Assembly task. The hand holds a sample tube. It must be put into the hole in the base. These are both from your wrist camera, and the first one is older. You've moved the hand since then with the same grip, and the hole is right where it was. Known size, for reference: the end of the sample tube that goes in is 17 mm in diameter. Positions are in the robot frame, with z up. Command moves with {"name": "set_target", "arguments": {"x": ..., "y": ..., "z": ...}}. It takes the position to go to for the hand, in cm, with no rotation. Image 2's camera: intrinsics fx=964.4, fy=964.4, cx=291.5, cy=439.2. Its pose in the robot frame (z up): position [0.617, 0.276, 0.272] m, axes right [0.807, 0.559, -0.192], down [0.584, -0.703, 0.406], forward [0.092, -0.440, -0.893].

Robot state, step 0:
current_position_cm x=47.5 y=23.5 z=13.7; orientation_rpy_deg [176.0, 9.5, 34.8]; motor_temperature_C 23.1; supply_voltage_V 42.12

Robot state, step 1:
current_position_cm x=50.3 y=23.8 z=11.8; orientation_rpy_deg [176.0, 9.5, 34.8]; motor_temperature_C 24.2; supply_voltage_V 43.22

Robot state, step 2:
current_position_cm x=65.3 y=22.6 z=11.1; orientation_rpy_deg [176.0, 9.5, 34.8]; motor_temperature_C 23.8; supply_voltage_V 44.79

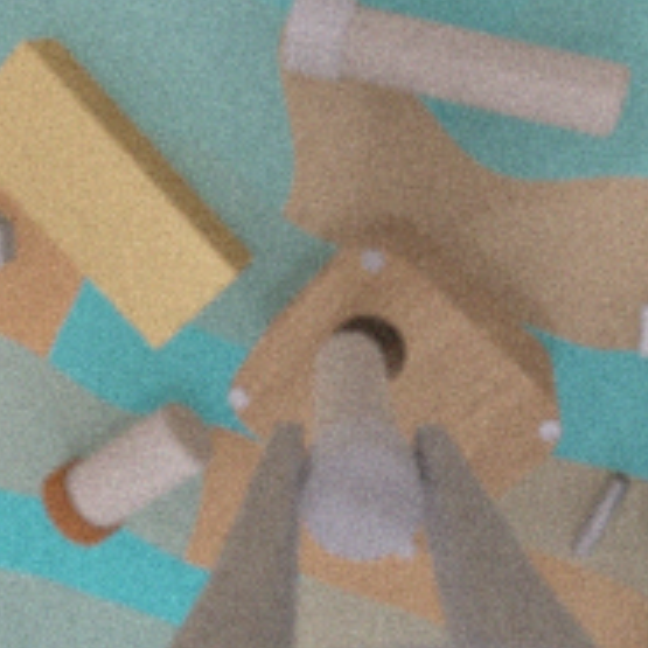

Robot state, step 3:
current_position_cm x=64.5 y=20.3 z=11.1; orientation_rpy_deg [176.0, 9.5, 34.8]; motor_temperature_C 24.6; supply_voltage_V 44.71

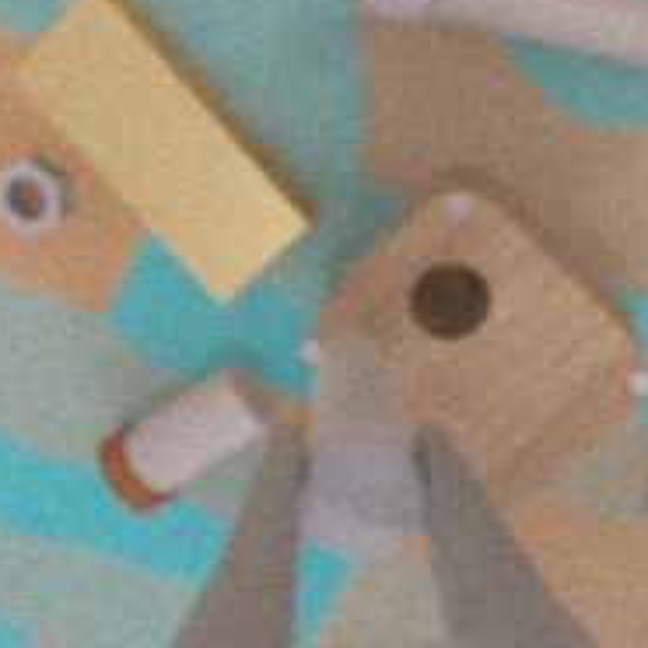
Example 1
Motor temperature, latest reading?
24.6 C

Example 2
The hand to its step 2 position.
{"name": "set_target", "arguments": {"x": 65.3, "y": 22.6, "z": 11.1}}
